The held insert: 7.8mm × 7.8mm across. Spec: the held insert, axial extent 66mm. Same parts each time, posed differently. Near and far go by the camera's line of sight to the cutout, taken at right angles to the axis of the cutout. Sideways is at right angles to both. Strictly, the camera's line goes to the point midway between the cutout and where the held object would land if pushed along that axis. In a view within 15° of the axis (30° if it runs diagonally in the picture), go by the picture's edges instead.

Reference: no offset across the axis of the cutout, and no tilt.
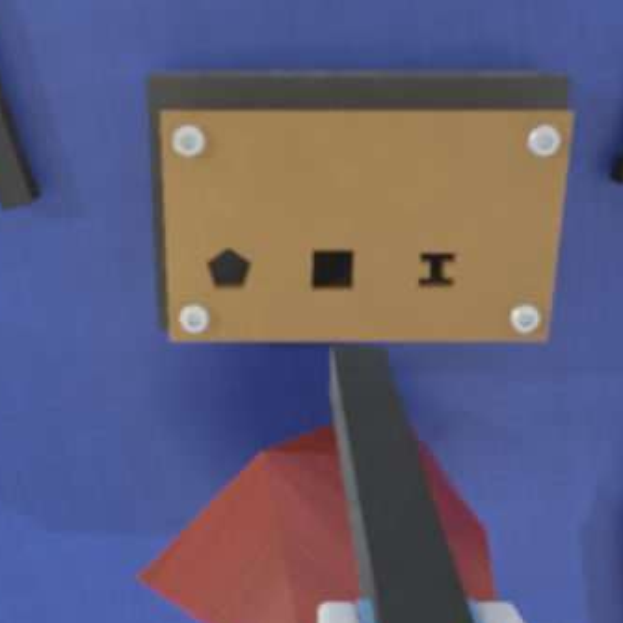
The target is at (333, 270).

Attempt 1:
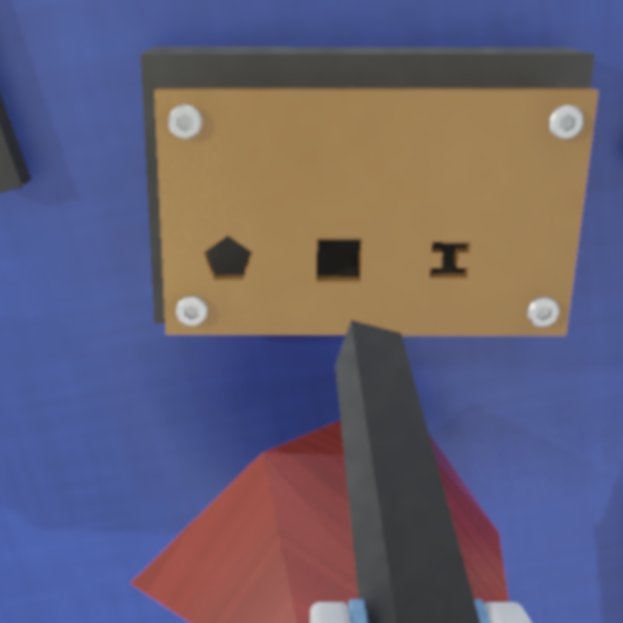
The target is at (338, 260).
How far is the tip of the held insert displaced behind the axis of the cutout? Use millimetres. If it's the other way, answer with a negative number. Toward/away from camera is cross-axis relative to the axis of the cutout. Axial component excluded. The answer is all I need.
1
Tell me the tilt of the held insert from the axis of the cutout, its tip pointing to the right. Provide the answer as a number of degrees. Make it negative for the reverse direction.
2
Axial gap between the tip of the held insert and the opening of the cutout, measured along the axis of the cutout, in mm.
40 mm

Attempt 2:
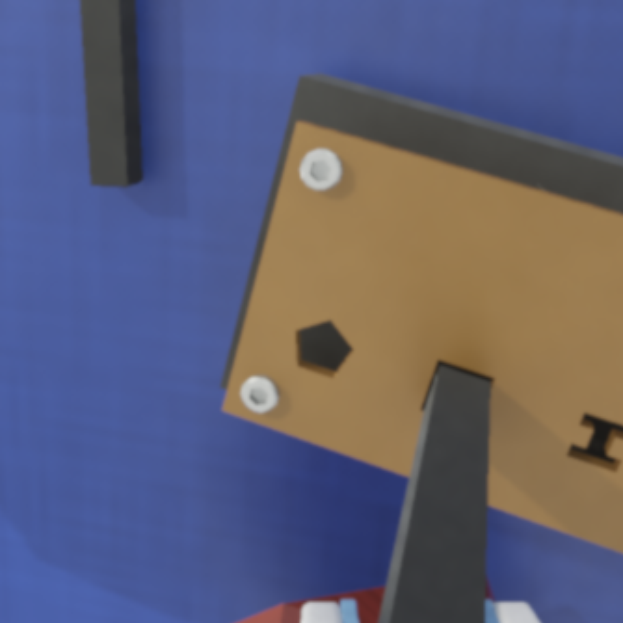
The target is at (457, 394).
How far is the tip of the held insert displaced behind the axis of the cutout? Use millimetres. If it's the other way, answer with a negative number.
0
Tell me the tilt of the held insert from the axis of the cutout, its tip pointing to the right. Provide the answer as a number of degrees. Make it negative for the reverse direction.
0
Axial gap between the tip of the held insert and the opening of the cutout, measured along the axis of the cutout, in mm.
0 mm

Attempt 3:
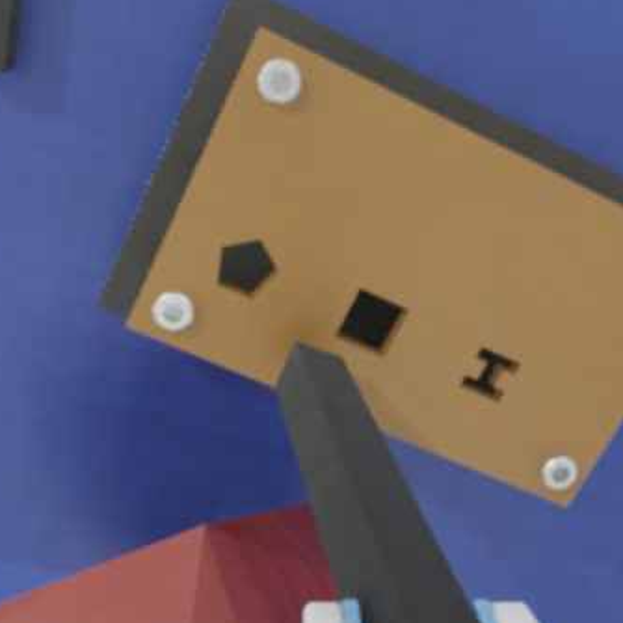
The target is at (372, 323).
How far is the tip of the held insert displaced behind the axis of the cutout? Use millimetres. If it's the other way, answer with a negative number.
1
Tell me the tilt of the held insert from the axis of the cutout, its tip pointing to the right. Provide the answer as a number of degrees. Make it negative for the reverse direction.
-2
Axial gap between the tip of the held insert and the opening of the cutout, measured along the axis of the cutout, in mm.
5 mm

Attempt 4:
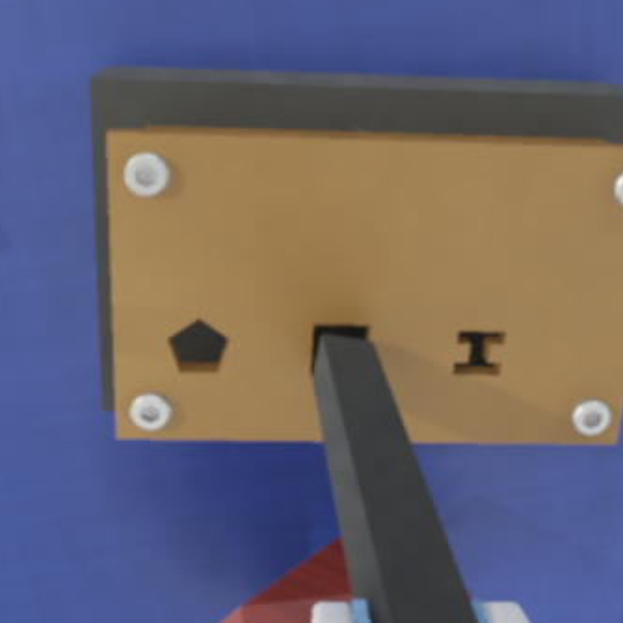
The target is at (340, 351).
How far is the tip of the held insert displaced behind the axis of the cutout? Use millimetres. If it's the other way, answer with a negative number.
0
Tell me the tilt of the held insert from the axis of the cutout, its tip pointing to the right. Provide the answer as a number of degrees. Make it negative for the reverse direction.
0
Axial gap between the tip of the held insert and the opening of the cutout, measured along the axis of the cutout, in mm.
2 mm

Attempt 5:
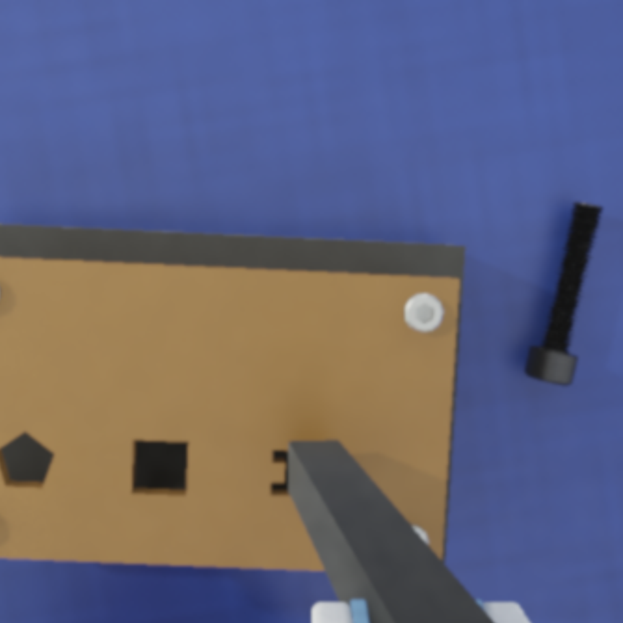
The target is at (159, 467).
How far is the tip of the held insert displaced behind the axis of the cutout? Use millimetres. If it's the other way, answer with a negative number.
-4
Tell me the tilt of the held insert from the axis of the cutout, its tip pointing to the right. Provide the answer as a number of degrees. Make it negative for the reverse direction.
-5
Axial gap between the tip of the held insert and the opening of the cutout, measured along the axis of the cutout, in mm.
4 mm

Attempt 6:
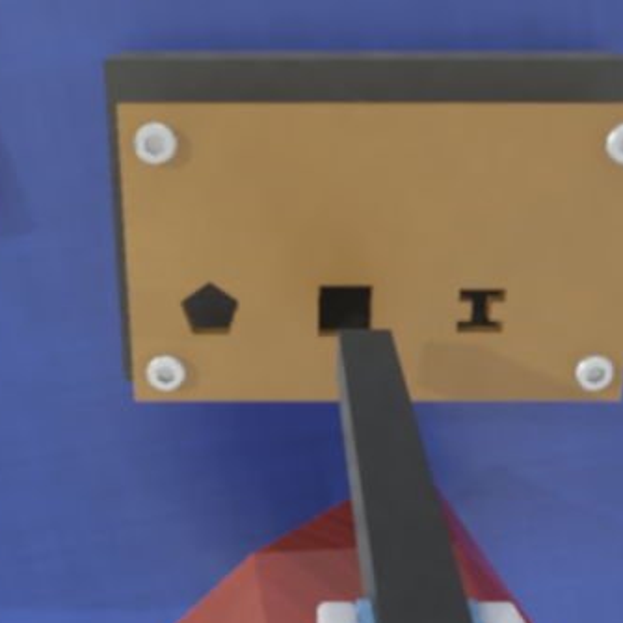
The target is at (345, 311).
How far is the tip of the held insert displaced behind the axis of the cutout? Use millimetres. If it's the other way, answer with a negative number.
3
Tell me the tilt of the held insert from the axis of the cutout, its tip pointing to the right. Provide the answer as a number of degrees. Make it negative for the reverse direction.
1
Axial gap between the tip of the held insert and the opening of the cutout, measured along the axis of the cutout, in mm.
9 mm

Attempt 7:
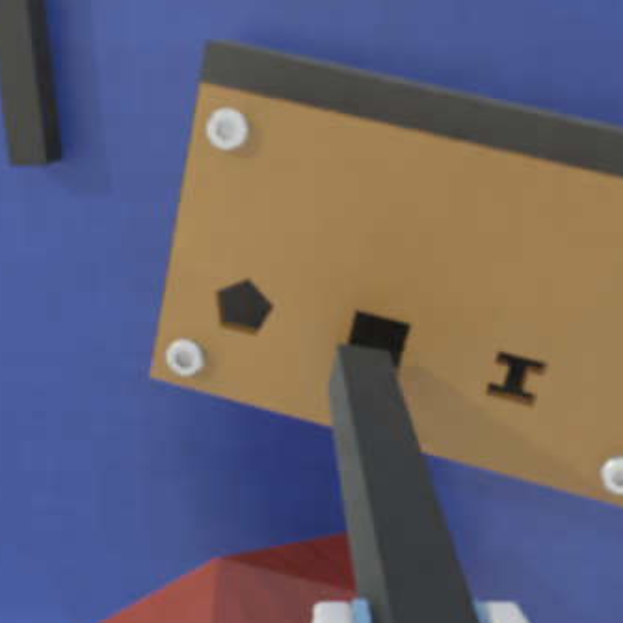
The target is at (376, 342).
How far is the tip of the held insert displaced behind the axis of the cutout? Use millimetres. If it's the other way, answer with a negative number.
3
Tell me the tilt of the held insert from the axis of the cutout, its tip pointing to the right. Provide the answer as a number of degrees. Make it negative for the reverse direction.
-11
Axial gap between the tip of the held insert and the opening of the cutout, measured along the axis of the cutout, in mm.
4 mm
